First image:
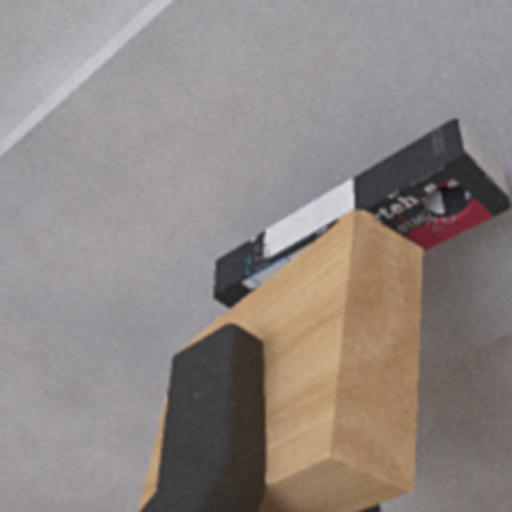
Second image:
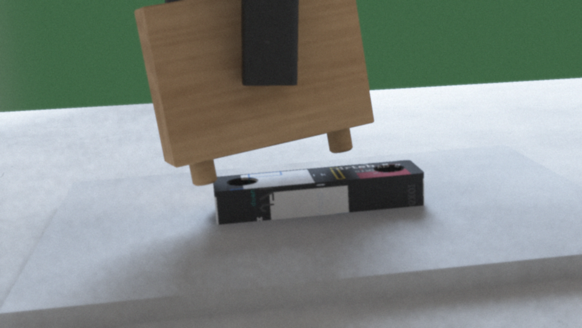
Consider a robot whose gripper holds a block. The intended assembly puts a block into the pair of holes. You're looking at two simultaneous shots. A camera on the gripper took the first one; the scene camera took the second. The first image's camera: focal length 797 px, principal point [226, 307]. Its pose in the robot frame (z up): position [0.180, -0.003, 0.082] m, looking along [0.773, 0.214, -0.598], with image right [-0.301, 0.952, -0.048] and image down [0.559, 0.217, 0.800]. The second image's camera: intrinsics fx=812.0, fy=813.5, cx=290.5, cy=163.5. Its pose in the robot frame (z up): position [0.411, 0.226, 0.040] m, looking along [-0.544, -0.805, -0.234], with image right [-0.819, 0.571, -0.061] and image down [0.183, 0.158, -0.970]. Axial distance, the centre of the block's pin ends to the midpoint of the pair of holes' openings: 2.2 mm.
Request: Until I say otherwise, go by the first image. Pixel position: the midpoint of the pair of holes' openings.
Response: [349, 255]
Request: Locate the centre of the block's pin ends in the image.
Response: [288, 276]
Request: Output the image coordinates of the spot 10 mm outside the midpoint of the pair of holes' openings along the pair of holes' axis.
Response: [352, 297]
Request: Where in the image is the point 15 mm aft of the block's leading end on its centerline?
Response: [277, 341]
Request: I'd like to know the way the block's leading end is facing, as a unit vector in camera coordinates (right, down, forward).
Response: [0.17, -0.80, 0.57]
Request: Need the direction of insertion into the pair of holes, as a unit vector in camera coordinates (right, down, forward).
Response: [0.05, -0.80, 0.60]
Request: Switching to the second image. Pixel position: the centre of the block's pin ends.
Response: [275, 166]
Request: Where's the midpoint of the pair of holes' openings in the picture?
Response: [316, 174]
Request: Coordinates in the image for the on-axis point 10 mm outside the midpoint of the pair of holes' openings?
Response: [314, 139]
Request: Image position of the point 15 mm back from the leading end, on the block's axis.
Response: [266, 114]
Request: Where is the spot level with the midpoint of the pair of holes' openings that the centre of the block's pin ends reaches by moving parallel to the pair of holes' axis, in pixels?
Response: [275, 174]
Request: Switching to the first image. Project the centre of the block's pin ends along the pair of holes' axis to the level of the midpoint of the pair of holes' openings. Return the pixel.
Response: [288, 267]
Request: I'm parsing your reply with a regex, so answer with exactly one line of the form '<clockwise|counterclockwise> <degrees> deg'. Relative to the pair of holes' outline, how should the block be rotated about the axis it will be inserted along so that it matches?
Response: clockwise 14.1 deg
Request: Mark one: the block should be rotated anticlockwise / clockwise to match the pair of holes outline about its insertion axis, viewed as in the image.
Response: clockwise
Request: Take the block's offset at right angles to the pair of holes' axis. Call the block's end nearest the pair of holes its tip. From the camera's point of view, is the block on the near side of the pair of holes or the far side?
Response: The far side.
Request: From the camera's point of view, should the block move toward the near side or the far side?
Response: Toward the near side.
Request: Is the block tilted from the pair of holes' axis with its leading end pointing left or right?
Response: right
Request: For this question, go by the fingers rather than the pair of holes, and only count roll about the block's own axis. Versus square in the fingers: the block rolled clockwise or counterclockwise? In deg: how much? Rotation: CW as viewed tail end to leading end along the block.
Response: 14.3° counterclockwise
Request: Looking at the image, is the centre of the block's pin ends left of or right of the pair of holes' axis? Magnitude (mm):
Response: 11.6 mm left
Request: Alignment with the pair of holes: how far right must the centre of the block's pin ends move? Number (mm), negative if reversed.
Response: 11.6
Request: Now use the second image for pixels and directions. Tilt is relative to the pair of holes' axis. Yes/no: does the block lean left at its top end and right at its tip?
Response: yes
